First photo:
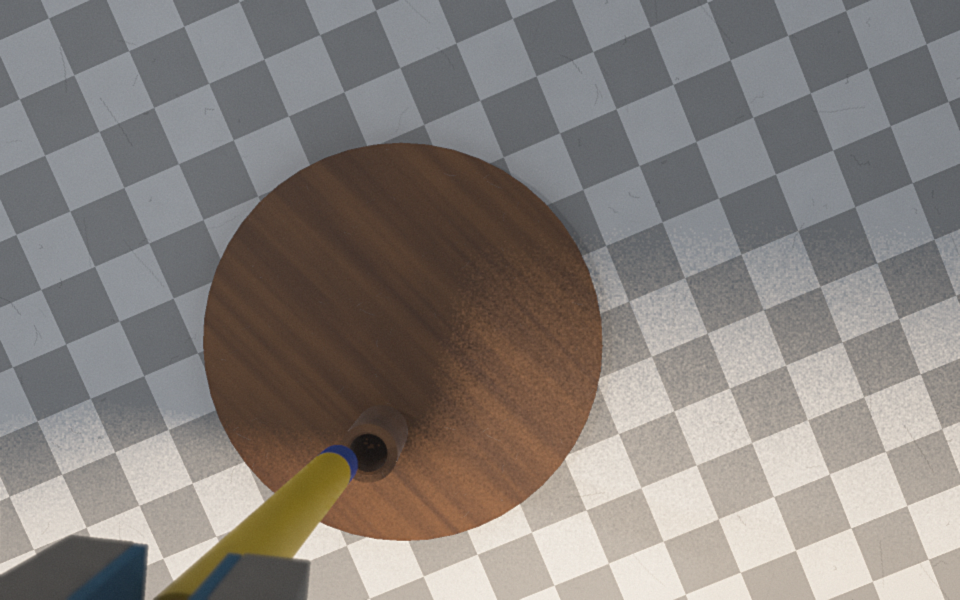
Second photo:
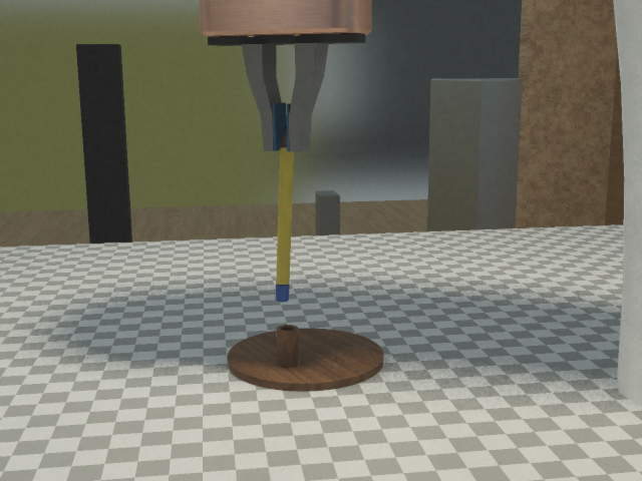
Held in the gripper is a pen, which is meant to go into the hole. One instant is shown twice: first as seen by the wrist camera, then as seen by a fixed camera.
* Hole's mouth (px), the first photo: (367, 453)
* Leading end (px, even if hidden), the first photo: (338, 464)
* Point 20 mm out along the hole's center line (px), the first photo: (356, 472)
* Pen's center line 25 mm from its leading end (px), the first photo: (320, 483)
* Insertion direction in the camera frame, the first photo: [0.02, -0.07, 1.00]
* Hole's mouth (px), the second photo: (287, 328)
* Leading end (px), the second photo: (282, 300)
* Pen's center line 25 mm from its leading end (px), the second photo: (283, 267)
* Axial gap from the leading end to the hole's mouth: 20.2 mm
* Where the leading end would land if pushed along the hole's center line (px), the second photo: (282, 326)
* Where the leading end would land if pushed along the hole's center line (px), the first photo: (351, 445)
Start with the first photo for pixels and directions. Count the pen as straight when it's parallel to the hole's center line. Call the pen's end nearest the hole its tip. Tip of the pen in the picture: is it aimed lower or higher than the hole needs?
lower
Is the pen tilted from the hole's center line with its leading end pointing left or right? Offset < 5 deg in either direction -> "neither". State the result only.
neither
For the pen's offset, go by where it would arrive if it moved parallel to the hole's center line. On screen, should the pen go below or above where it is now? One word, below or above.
below
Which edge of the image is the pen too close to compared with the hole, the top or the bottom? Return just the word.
top
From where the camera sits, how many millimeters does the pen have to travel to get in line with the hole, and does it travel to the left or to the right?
4.4 mm, to the right
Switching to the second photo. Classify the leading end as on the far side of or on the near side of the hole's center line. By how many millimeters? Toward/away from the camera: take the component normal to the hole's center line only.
3.4 mm to the far side
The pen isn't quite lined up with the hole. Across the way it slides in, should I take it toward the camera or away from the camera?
toward
